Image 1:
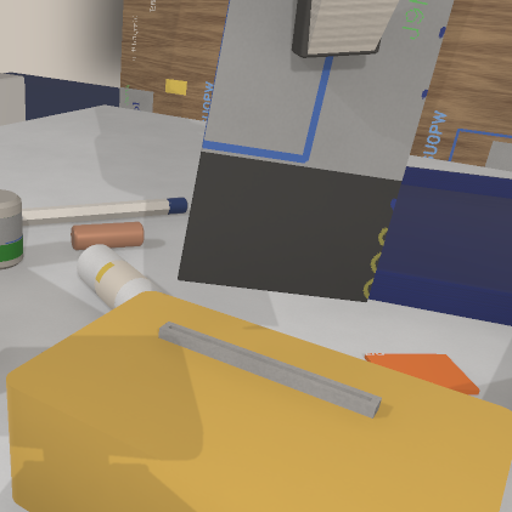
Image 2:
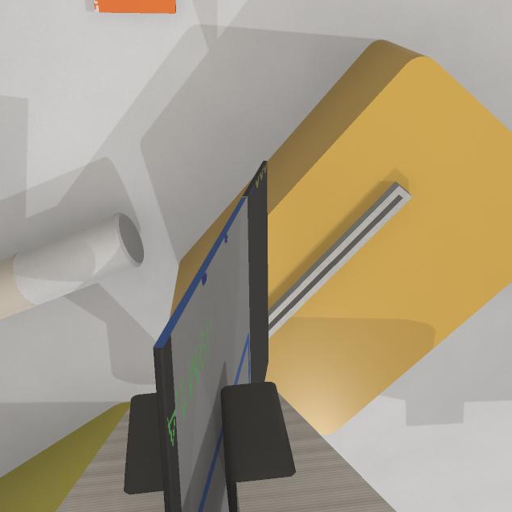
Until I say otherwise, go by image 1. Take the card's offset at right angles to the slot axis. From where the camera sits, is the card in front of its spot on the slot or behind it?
behind
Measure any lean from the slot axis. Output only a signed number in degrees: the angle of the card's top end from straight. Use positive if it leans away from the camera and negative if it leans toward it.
12
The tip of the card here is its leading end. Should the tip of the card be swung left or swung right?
It should be swung right.
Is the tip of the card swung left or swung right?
It's swung left.
